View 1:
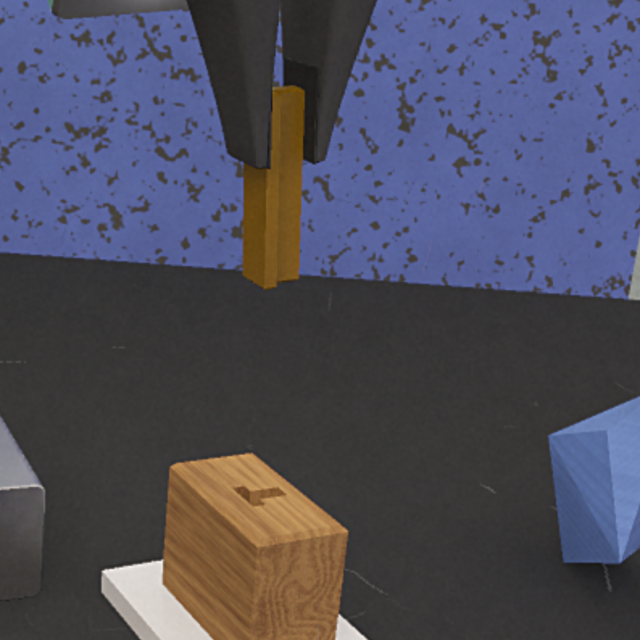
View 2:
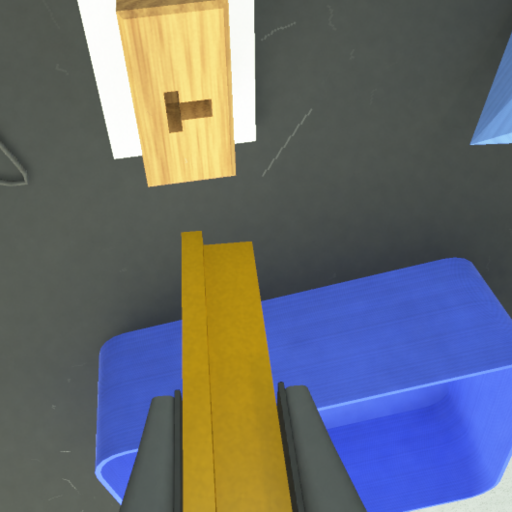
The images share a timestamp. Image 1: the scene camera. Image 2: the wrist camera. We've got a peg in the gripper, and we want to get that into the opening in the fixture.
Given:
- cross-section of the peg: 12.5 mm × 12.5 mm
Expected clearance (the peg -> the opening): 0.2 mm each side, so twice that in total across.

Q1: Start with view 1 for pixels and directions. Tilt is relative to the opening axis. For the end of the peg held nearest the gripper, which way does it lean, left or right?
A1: left
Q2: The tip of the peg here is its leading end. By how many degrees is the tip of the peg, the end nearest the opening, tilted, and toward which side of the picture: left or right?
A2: 4° to the right
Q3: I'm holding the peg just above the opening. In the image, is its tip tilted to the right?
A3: Yes
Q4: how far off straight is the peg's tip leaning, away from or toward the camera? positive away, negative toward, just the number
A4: +3°
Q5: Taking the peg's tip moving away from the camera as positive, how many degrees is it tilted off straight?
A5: 3°
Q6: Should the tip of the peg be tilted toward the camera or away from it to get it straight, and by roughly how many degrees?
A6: Toward the camera, 3°
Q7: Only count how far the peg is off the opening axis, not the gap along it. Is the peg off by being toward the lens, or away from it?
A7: Away from the lens, 3.8 mm.
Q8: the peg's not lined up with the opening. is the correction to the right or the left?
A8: to the right
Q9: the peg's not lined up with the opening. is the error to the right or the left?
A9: to the left
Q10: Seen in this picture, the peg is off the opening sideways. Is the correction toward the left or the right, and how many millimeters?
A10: Toward the right, 2.3 mm
